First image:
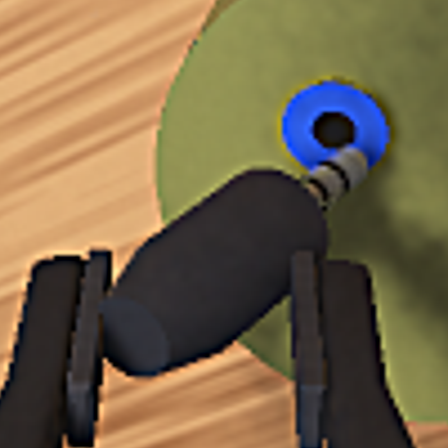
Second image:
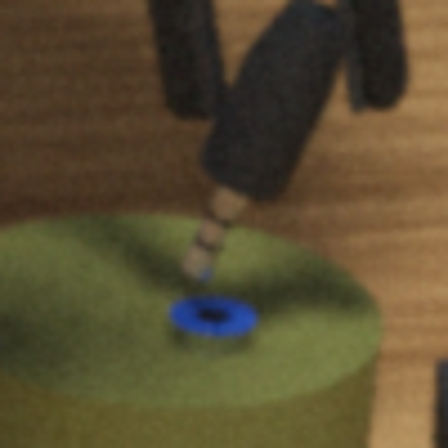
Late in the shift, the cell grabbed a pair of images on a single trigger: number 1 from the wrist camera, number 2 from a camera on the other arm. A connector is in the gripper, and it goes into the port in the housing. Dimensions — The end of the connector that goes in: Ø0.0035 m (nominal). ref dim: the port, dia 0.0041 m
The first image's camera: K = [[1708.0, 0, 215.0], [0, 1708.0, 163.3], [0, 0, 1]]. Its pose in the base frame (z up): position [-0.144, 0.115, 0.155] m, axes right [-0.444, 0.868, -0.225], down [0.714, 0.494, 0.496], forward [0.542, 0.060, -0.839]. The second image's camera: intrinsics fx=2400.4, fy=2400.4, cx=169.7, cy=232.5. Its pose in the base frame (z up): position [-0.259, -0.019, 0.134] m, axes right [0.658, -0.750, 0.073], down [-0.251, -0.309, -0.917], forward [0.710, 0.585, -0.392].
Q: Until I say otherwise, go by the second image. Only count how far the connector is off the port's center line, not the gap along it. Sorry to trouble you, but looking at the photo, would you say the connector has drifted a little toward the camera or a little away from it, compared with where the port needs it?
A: away
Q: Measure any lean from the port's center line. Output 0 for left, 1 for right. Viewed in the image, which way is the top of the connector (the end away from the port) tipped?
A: 1
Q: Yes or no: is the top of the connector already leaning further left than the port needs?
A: no
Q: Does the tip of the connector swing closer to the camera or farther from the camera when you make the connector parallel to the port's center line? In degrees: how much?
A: 8 deg closer
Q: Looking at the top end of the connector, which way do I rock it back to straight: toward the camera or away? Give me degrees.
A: Away from the camera, 8°
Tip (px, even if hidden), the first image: (353, 162)
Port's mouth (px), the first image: (334, 130)
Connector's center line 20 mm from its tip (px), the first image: (236, 254)
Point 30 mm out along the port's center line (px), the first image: (269, 319)
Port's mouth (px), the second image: (212, 316)
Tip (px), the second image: (194, 272)
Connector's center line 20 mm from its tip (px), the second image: (263, 127)
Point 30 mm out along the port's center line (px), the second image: (235, 63)
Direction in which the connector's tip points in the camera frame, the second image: [-0.36, 0.79, 0.50]
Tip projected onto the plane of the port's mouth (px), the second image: (191, 311)
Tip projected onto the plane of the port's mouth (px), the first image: (361, 136)
